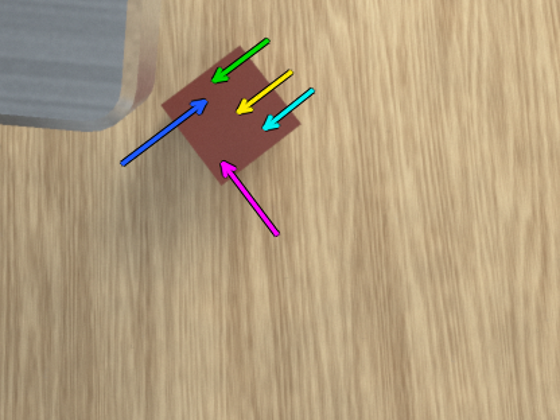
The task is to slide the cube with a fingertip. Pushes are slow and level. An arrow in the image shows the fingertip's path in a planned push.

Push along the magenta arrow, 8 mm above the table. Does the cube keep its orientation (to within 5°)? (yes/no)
no
